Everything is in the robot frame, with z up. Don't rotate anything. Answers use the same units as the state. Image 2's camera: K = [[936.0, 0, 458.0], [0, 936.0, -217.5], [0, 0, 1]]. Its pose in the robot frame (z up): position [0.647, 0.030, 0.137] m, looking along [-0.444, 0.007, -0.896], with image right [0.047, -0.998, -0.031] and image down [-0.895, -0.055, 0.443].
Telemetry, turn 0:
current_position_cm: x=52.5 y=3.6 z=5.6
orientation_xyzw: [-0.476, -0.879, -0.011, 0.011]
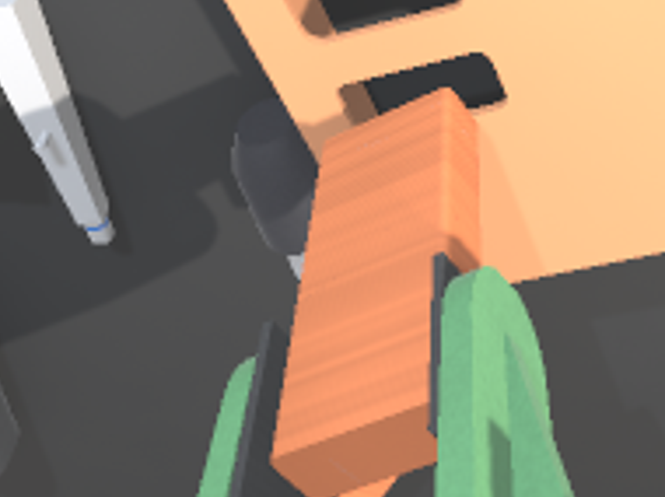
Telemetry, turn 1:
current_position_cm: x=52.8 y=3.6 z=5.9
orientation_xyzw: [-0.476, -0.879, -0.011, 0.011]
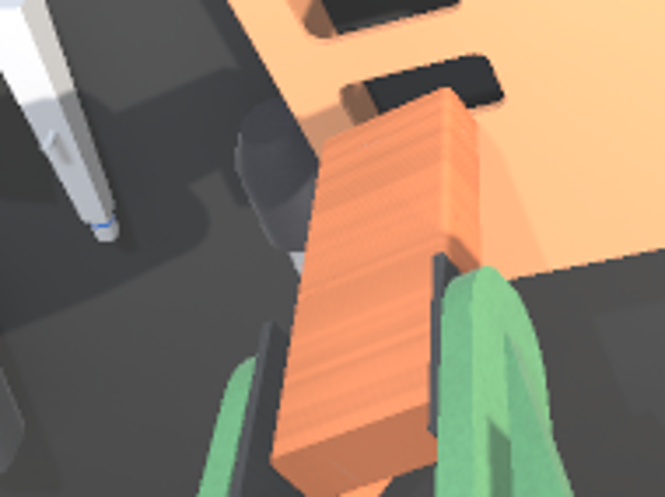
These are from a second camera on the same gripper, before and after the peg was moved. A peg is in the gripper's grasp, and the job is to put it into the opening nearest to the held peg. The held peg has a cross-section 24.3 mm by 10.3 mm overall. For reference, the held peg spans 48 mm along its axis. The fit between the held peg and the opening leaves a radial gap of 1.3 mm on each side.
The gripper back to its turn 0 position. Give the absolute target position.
x=52.5 y=3.6 z=5.6
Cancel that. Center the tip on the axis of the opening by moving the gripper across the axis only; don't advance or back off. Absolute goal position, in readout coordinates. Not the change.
x=52.9 y=3.3 z=5.9
